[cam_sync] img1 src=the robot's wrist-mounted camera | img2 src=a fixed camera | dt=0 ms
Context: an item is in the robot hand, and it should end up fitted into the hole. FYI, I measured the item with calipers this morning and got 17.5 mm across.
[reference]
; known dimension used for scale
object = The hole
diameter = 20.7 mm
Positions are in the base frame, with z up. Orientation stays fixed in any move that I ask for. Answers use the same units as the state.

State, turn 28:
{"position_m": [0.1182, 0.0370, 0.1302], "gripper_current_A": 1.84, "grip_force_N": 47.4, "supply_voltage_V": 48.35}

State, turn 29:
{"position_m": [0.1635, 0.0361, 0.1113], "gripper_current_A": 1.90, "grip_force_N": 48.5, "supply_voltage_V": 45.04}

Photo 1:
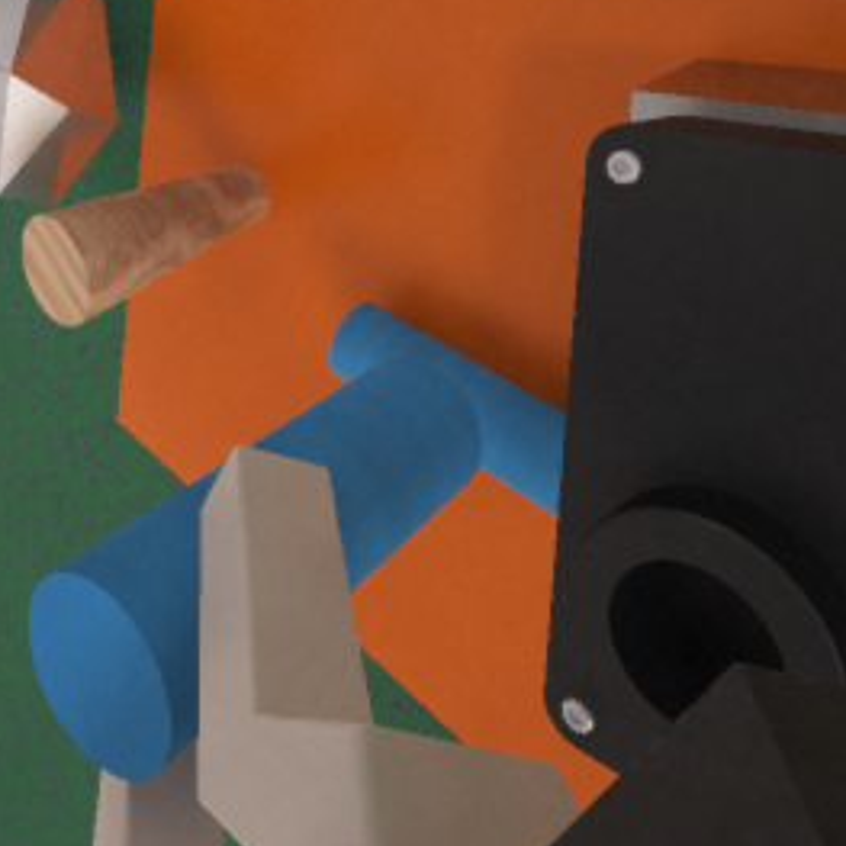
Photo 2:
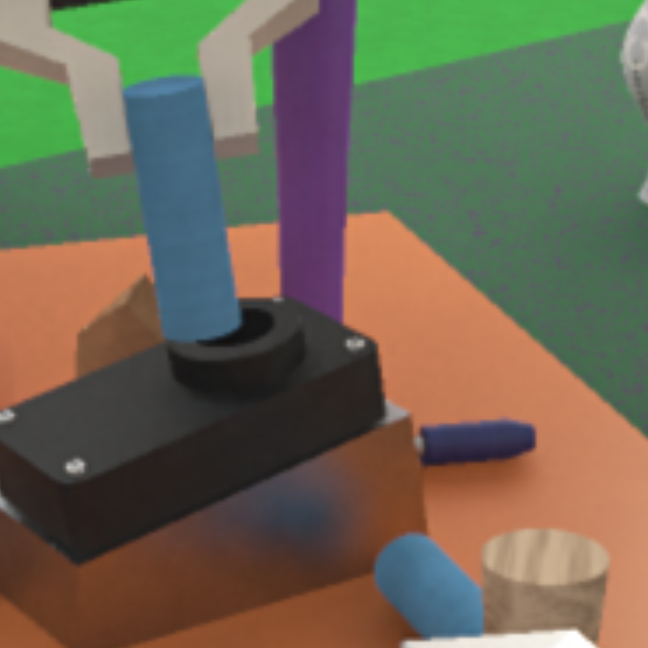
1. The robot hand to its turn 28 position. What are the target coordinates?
[0.1182, 0.0370, 0.1302]
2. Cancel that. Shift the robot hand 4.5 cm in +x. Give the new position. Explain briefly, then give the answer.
Now at [0.1635, 0.0361, 0.1113]
Move by [0.0450, 0.0000, 0.0000]
x: 0.1635 + 0.0450 = 0.2085
y: 0.0361 + 0.0000 = 0.0361
z: 0.1113 + 0.0000 = 0.1113
Final answer: [0.2085, 0.0361, 0.1113]
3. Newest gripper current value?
1.90 A
